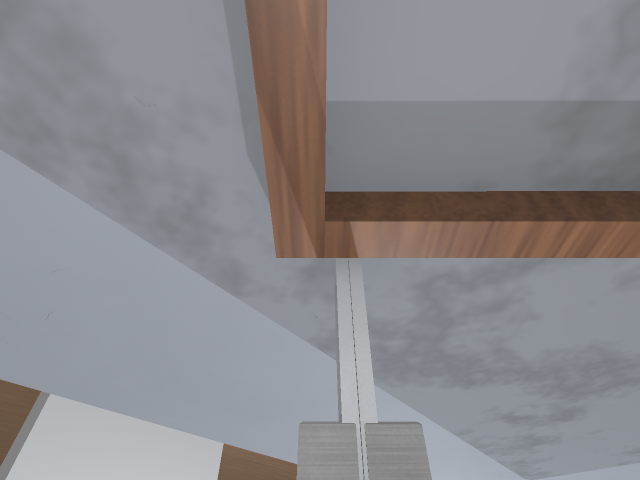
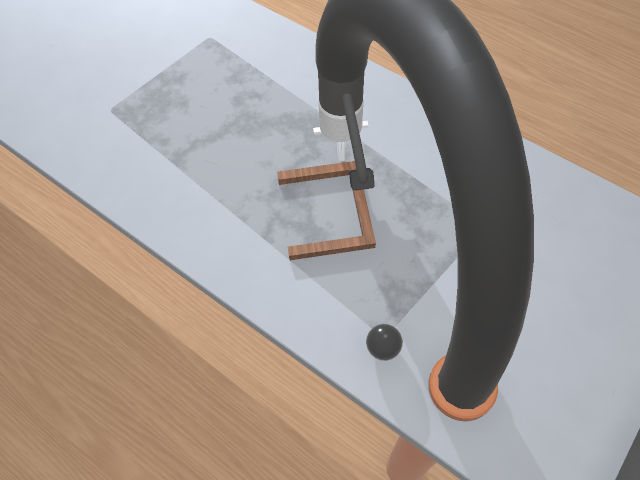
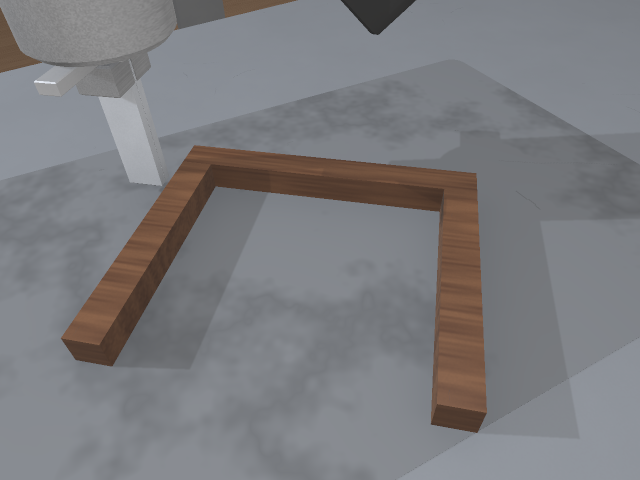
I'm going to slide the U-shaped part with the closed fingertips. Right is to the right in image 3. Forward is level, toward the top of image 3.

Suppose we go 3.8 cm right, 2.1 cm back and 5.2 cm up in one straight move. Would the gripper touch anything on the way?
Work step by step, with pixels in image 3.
Path of the gripper's tip: (150, 180) to (191, 115)
Height above the table: 0.6 cm to 5.8 cm
Nothing is in the way.
Answer: No
